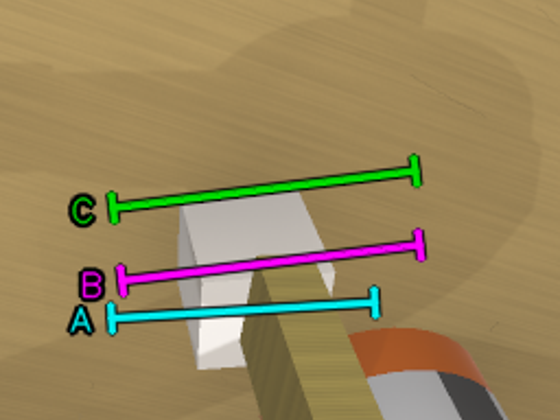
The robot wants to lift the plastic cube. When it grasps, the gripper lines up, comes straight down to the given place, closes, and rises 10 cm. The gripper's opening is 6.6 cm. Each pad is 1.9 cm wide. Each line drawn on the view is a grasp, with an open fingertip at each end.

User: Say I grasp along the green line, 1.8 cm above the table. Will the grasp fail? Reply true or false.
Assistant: true
